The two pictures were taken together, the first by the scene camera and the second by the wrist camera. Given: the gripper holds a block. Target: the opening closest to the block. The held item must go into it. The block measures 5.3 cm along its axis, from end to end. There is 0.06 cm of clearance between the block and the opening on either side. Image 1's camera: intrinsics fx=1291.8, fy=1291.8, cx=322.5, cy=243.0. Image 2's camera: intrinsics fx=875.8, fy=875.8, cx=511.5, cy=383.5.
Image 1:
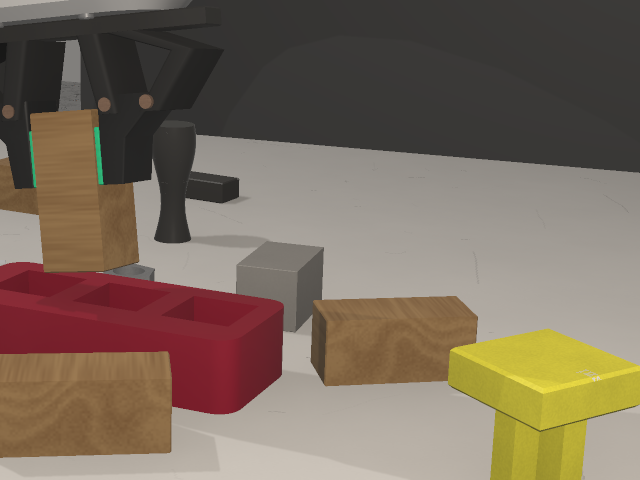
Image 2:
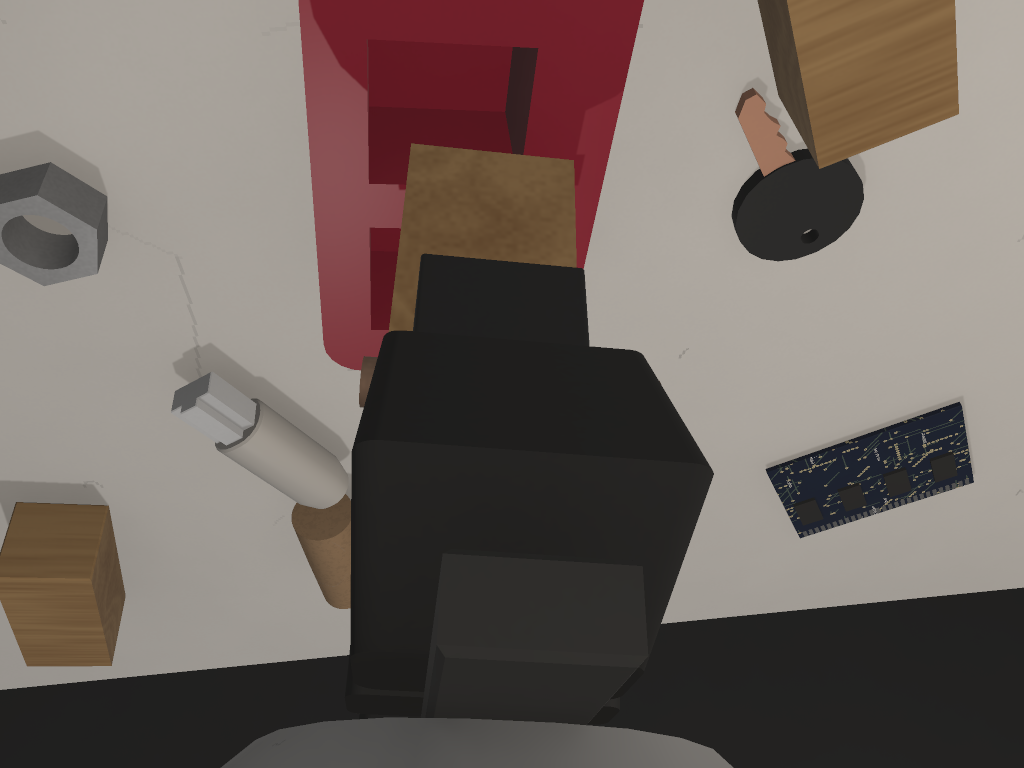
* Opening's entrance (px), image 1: [122, 296]
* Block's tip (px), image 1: [92, 267]
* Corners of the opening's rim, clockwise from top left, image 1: [72, 301], [109, 282], [170, 292], [136, 311]
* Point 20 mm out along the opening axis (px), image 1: [122, 240]
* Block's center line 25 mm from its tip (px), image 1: [86, 194]
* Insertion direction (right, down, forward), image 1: [-0.04, 0.97, 0.26]
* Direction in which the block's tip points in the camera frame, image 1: [0.07, 0.99, 0.10]
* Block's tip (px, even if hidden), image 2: [485, 207]
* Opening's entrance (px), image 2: [448, 119]
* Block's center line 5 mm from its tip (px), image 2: [484, 231]
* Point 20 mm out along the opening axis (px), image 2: [457, 199]
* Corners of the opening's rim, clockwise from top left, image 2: [366, 39], [538, 48], [518, 187], [368, 183]
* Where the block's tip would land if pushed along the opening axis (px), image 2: [480, 166]
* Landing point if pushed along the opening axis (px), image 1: [92, 297]

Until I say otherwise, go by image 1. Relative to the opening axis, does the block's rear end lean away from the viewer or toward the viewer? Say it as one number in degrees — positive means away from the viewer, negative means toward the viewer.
10

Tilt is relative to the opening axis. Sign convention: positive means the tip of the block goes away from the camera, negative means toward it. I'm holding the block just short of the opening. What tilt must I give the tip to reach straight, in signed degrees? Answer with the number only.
10

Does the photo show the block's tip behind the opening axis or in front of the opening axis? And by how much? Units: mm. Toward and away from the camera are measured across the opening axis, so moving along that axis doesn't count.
0.6 mm in front

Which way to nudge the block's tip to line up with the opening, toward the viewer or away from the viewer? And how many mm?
0.6 mm away

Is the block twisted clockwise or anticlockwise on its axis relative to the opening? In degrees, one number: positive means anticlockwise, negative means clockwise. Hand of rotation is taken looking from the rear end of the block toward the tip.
0

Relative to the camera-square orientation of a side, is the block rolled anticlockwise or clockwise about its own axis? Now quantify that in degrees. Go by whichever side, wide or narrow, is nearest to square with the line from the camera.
32° clockwise

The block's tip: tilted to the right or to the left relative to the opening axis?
Right

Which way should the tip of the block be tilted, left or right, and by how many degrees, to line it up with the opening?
Left, 4 degrees
